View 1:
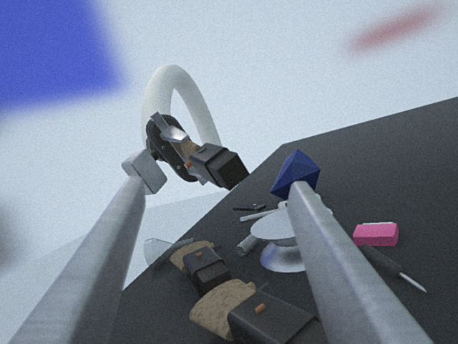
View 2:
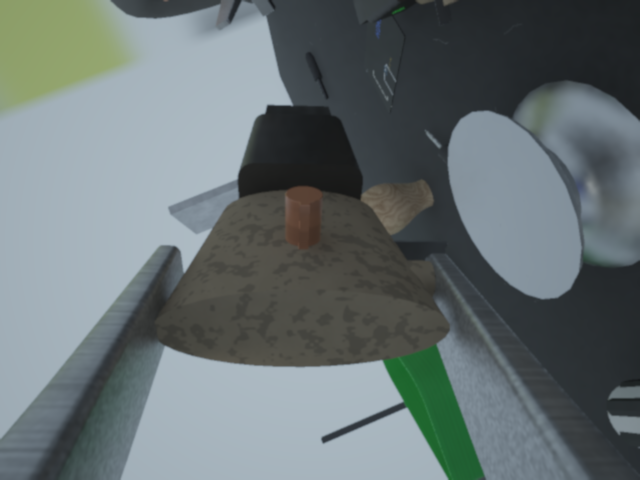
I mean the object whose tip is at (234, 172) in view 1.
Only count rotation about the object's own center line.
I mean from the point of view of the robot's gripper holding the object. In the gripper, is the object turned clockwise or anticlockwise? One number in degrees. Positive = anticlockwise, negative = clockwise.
2

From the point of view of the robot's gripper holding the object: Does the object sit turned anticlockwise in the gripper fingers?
yes

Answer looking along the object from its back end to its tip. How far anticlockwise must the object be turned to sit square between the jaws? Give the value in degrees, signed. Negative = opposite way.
-2
